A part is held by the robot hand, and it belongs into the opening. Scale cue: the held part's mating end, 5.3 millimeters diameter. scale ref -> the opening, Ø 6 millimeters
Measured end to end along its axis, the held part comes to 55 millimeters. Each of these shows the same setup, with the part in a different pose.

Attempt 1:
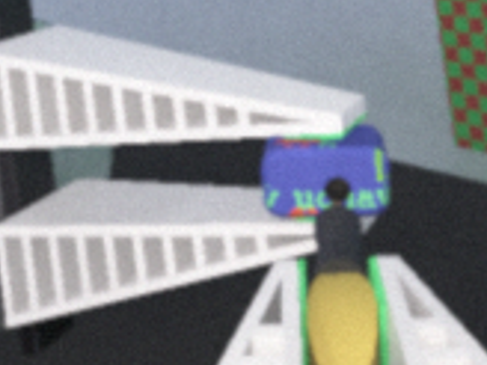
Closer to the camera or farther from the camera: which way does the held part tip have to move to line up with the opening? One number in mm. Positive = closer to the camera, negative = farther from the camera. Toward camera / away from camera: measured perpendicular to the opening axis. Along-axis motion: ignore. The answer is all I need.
2.4

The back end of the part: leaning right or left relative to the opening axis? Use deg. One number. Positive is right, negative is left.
0.1

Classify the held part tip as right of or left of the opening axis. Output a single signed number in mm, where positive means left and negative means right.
0.4

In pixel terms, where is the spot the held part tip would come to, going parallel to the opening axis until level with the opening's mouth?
[336, 201]

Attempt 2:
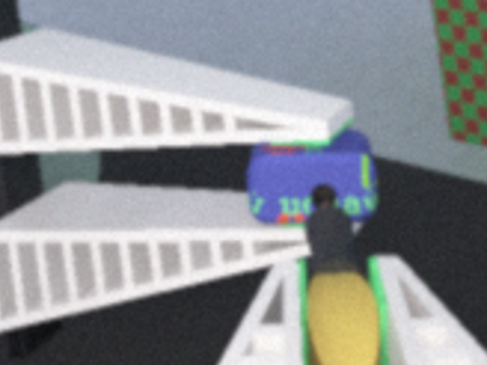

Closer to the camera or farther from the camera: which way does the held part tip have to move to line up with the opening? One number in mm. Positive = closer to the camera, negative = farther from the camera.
1.1

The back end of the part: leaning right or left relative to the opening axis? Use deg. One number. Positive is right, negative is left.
2.8

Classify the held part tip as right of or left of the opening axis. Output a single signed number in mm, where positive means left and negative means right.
-0.7

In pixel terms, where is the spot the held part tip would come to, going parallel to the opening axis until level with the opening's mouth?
[326, 201]

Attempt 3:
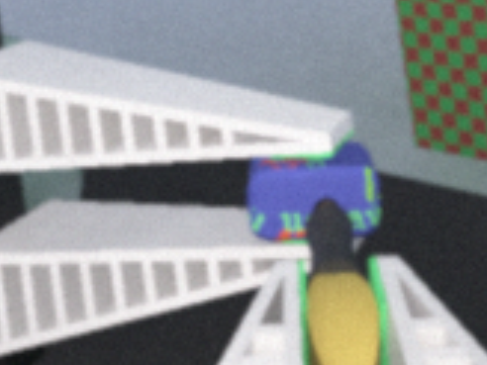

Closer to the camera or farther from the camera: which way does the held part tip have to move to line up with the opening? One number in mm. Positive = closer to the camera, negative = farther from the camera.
0.0

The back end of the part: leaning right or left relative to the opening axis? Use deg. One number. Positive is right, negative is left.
0.0

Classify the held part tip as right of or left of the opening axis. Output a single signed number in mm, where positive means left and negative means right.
0.0

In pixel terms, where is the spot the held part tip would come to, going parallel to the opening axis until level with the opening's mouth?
[326, 211]

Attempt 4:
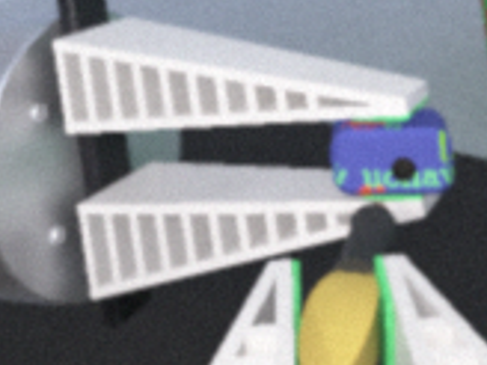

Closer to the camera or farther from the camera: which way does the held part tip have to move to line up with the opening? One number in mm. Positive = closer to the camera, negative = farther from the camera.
1.9

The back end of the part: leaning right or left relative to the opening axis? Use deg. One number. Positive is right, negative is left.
-9.4

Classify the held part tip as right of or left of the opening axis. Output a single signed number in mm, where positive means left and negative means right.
6.3

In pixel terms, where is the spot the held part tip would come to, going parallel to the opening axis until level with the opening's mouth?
[377, 179]

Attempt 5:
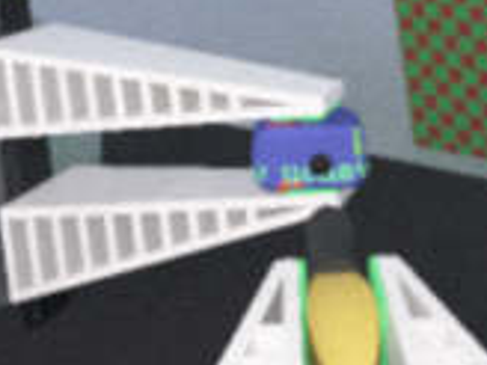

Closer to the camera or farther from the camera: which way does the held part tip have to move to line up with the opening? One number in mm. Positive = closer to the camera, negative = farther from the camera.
-0.1

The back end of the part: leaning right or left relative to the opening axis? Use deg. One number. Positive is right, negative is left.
0.0

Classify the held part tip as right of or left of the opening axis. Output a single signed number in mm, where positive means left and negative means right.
0.0

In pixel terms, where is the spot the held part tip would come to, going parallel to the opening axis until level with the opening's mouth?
[320, 164]
